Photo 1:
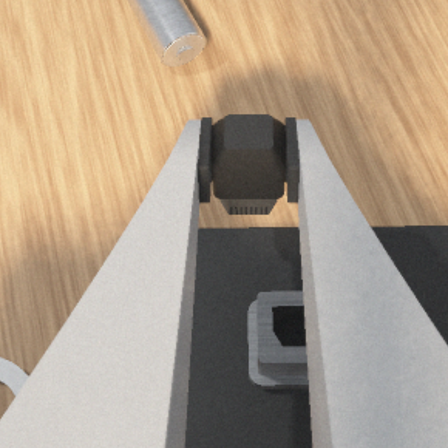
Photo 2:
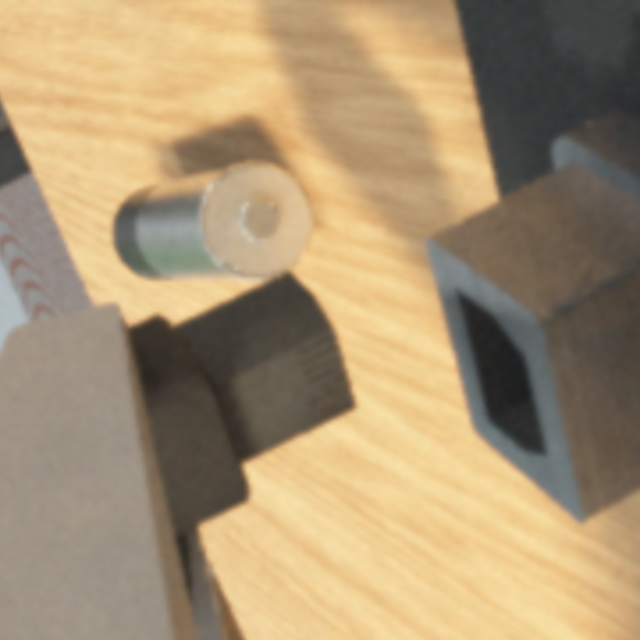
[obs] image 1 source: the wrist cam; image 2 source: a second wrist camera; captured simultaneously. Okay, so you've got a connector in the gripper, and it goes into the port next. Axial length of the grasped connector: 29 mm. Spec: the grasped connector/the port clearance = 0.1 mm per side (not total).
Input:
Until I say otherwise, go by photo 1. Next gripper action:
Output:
Swing the connector's back end 4° closer to the camera, pivoting on its tip. Move the connector 14.6 mm right and 26.5 mm closer to the camera. Then push it straight in.
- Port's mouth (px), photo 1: (303, 326)
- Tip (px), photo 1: (248, 198)
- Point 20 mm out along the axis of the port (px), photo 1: (310, 299)
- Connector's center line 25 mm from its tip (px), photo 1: (248, 142)
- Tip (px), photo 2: (327, 346)
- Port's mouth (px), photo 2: (503, 380)
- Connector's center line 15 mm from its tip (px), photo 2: (177, 418)
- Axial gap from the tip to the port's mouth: 2.0 mm
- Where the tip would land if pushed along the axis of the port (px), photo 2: (347, 336)
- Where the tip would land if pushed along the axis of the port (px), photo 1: (248, 202)

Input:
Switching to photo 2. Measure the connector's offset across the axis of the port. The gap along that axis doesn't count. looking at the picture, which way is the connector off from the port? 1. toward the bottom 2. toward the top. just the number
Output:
2
